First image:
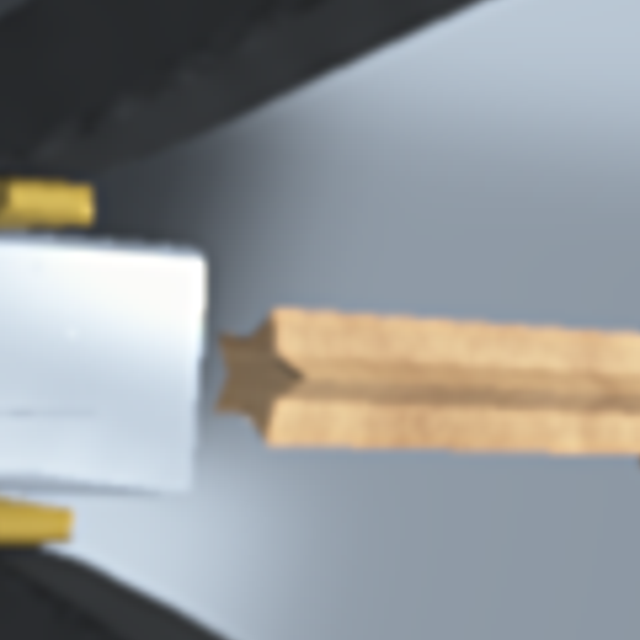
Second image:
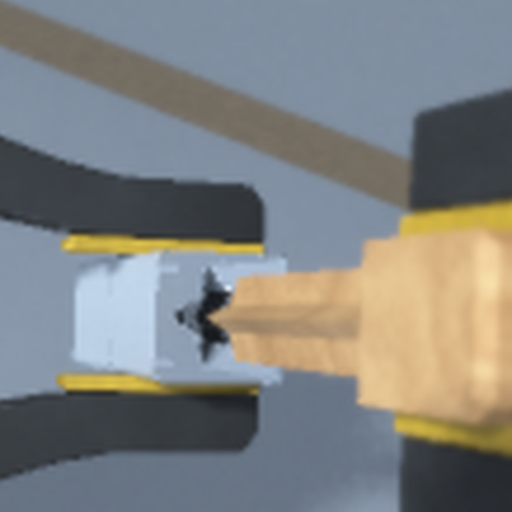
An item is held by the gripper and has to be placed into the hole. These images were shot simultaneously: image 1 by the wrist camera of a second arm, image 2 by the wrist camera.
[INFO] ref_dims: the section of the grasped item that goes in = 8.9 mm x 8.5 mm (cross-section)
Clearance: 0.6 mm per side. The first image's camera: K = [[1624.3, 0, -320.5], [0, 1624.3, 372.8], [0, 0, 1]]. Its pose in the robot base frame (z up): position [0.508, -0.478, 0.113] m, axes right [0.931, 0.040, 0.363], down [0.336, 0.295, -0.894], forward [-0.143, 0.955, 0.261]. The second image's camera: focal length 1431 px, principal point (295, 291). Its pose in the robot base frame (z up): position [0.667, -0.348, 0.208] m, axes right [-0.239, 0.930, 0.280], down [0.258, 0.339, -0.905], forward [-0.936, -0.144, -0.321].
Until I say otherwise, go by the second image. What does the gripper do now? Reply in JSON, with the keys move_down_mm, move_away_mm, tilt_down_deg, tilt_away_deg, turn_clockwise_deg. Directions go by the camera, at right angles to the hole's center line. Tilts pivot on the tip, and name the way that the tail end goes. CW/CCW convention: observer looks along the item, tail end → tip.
{"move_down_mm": 0.0, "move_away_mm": 0.2, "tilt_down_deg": 0, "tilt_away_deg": 0, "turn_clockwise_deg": 0}
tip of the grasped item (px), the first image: (249, 375)
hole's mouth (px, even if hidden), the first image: (113, 367)
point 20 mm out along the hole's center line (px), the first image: (347, 380)
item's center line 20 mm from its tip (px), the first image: (465, 386)
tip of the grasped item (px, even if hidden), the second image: (248, 319)
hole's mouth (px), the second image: (221, 317)
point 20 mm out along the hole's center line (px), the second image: (276, 319)
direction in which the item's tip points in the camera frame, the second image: [-0.33, 0.01, 0.95]
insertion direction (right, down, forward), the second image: [-0.33, 0.01, 0.95]
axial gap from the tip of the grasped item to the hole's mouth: 11.0 mm
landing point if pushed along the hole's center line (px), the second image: (219, 318)
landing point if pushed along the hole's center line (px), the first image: (115, 368)
